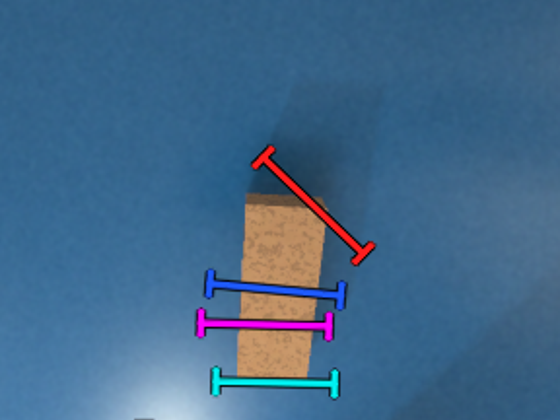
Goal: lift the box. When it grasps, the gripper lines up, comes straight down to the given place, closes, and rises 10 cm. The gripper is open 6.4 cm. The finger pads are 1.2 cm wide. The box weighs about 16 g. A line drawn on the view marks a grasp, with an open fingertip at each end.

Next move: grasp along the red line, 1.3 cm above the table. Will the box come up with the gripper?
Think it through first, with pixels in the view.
Open fingertips: (263, 157) and (363, 253)
Way in: clear.
The fingers overlap it by 0.8 cm from their tips.
They meet a corner or a slope.
That's too steep for friction to hold.
Answer: No.
